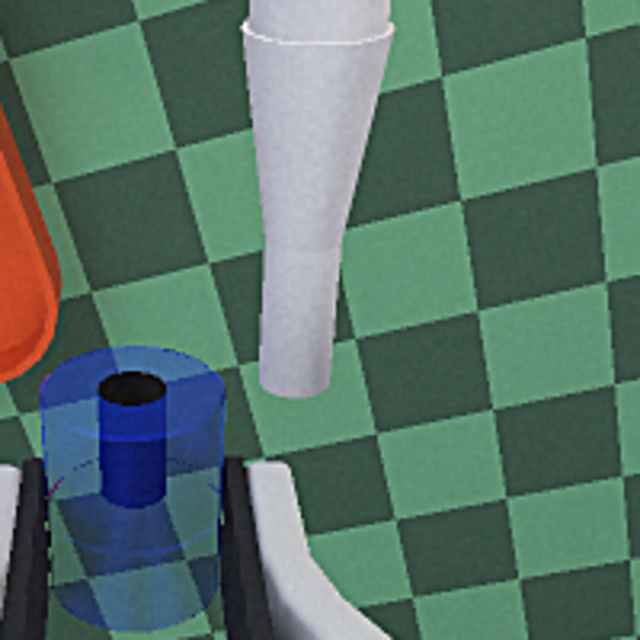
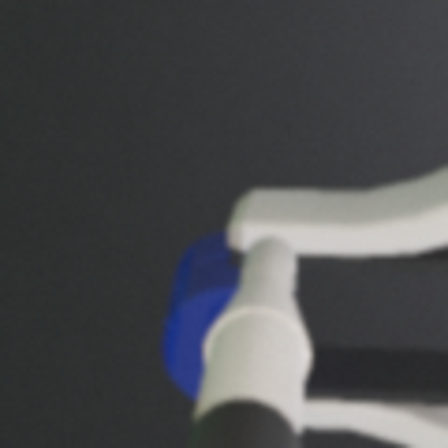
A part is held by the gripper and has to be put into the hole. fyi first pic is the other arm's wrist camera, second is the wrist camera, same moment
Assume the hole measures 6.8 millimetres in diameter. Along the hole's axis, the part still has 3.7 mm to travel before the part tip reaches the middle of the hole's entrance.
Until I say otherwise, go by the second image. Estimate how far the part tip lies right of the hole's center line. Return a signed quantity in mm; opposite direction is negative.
+5.0
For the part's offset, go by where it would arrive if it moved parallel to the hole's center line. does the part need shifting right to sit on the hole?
no
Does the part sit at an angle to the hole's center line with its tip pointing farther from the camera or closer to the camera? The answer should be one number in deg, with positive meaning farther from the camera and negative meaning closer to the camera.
0
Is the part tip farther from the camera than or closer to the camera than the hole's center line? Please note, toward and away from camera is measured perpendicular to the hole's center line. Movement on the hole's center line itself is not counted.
closer
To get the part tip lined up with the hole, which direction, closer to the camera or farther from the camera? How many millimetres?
farther, 15.0 mm
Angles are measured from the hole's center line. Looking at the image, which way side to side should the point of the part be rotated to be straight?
Left
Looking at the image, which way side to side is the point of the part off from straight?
Right
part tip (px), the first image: [293, 382]
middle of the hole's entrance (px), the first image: [132, 388]
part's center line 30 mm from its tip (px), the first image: [316, 41]
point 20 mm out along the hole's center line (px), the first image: [129, 190]
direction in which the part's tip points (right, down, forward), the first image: [0.02, 0.84, 0.55]
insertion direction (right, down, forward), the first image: [0.03, 0.81, 0.58]
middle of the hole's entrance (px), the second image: [227, 350]
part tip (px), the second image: [270, 258]
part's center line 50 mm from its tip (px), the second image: [246, 431]
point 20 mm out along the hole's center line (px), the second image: [221, 414]
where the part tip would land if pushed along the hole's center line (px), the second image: [270, 248]
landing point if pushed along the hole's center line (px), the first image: [291, 417]
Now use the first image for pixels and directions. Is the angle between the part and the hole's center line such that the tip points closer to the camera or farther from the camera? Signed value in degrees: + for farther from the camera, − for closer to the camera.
-2
